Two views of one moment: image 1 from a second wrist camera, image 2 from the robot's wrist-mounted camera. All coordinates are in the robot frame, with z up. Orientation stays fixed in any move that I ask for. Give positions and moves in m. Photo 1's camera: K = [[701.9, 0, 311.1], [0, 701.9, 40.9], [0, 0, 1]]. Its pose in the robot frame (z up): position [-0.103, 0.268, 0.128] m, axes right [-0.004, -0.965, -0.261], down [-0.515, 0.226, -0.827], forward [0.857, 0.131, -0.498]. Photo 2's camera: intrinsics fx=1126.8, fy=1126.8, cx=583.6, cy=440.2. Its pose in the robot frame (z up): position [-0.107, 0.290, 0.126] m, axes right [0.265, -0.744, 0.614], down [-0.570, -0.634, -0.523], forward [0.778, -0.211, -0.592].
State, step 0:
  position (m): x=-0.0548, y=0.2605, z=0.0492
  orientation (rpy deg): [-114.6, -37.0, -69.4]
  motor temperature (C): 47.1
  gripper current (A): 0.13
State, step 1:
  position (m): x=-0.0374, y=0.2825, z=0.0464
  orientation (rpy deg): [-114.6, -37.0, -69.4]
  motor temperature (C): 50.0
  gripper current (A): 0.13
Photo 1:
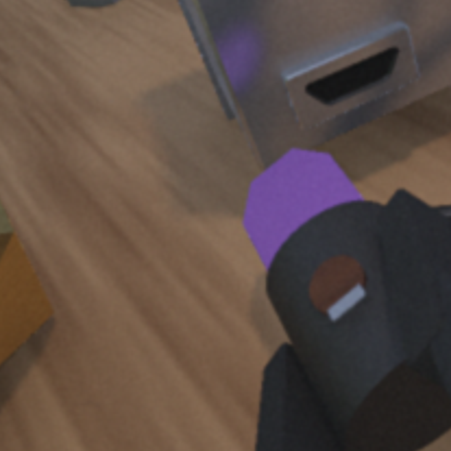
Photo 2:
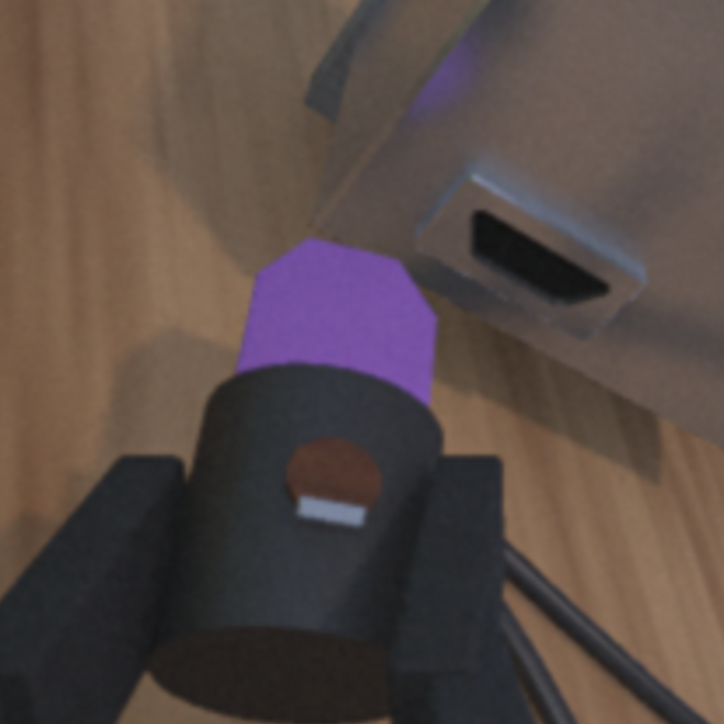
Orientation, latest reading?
[-114.6, -37.0, -69.4]
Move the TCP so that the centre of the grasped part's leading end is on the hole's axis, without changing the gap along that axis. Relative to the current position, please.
x=0.0072, y=-0.0201, z=0.0027
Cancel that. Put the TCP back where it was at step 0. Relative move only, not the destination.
x=-0.0174, y=-0.0220, z=0.0028
